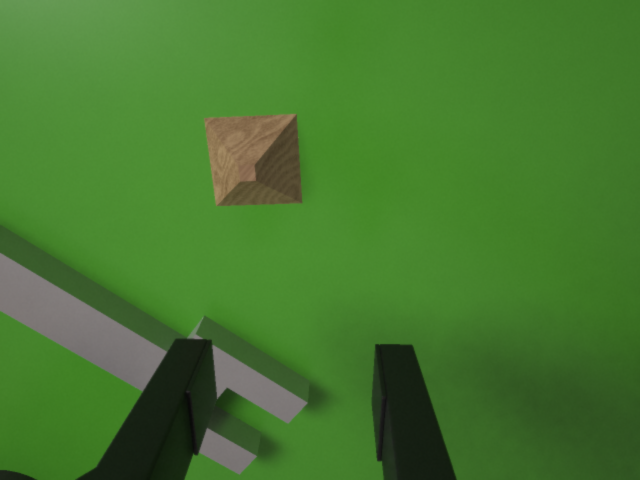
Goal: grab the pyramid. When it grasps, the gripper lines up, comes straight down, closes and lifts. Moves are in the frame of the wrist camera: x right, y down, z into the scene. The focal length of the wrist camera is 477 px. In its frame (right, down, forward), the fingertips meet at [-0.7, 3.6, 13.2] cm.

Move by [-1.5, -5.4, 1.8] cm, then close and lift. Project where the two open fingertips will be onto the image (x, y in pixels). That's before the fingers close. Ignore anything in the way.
[180, 182] and [319, 184]

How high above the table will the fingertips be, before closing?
2.1 cm

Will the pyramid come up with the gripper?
No.

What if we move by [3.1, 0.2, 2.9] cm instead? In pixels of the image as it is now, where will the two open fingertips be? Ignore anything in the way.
[325, 351] and [456, 354]

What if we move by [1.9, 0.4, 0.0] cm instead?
[284, 383] and [443, 388]

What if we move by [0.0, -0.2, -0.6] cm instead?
[210, 367] and [375, 371]

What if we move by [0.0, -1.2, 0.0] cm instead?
[214, 325] and [373, 329]

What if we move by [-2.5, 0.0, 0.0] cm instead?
[123, 369] and [281, 373]

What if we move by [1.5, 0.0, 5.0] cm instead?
[283, 333] and [399, 336]

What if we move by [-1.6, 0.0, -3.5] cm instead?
[101, 415] and [315, 421]
